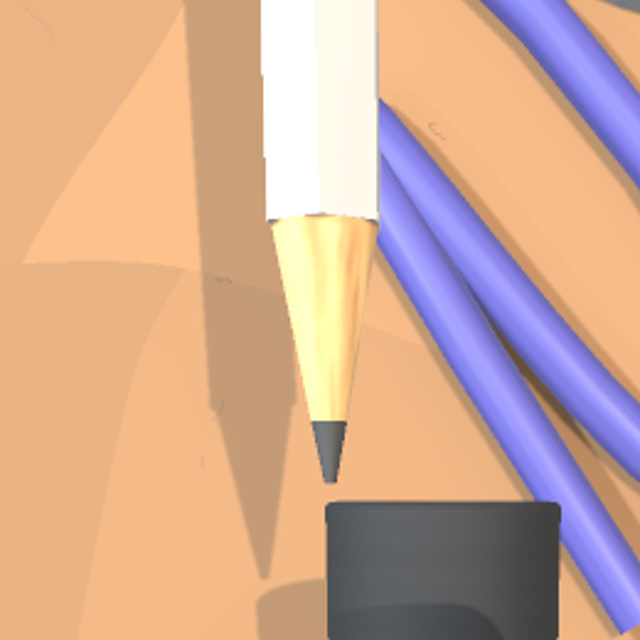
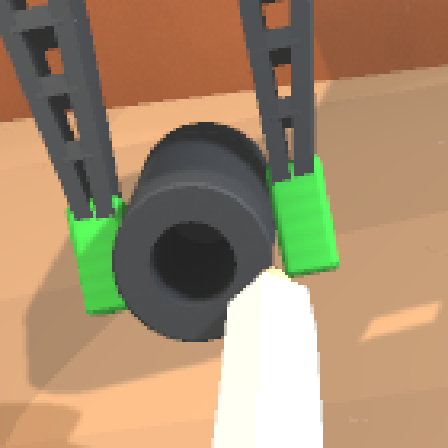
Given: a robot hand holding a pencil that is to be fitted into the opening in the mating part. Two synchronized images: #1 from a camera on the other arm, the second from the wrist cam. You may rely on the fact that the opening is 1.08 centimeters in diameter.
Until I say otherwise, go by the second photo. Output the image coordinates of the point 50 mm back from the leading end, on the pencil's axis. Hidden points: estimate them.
(270, 405)
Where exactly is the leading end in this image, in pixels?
(273, 269)
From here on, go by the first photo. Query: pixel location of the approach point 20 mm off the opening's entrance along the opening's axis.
(443, 253)
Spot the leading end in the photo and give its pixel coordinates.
(330, 483)
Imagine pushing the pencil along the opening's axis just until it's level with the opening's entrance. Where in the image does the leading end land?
(330, 501)
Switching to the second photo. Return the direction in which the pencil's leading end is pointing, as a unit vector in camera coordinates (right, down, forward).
[0.00, -0.45, 0.89]
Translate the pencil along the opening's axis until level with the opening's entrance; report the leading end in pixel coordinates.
(273, 266)
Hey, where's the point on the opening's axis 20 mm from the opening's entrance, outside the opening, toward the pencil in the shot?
(183, 310)
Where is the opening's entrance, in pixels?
(192, 264)
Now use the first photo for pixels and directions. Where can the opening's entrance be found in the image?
(443, 501)
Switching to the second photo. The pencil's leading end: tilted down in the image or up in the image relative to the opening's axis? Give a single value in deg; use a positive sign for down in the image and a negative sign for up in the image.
0
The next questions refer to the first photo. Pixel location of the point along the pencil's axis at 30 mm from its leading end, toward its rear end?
(322, 107)
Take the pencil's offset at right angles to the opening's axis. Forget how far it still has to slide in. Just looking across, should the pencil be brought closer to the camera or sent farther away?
closer
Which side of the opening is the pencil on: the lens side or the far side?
the far side
